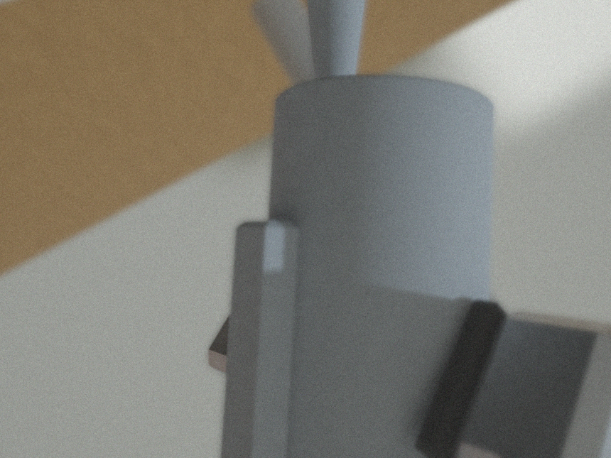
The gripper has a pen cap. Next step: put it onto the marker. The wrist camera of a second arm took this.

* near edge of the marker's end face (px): (333, 78)
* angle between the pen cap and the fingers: 58°
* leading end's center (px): (382, 106)
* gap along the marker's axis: 4.0 mm
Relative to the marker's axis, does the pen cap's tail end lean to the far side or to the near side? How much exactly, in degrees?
1° to the near side
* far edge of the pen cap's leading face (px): (378, 128)
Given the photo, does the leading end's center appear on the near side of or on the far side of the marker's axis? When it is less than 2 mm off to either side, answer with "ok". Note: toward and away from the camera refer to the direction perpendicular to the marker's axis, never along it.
near side
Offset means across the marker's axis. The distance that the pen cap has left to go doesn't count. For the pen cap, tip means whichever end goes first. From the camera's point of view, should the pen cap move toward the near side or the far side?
Toward the far side.
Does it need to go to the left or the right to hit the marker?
left
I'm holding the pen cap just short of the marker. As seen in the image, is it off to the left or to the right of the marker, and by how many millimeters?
To the right, 4.3 mm
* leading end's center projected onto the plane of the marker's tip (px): (382, 58)
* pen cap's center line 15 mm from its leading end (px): (374, 290)
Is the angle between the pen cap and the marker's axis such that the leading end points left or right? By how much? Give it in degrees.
2° right
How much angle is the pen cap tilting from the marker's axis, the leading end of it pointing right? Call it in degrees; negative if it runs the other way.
2
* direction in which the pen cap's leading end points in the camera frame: [0.05, -0.99, 0.09]
